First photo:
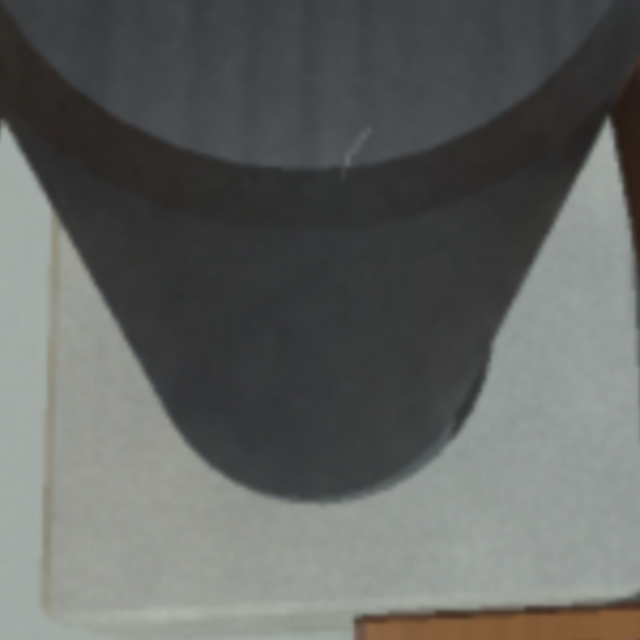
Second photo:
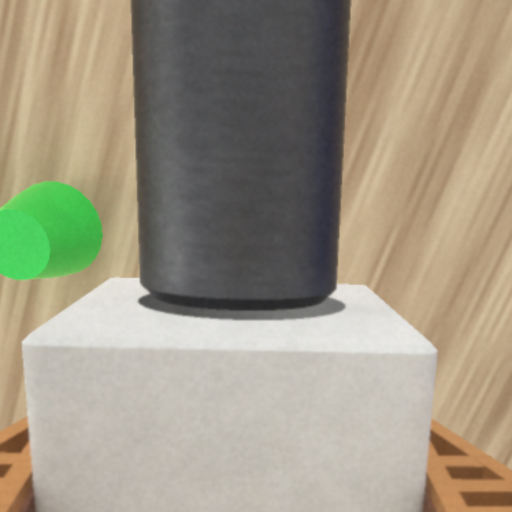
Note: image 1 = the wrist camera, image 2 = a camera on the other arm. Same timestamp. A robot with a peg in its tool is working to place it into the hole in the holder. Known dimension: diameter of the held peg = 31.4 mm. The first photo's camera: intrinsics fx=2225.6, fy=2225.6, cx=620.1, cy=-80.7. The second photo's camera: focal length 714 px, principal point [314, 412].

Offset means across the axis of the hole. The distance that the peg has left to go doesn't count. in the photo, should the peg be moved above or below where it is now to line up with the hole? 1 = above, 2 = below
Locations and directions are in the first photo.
1

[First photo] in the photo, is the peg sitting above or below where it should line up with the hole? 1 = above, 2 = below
2

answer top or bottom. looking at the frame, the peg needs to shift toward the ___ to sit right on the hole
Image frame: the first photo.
top

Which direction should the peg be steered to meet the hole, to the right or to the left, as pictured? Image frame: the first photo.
It should be steered to the right.

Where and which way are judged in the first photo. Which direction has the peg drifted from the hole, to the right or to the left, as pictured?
It has drifted to the left.

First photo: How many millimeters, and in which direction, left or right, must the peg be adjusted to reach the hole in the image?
0.7 mm, right
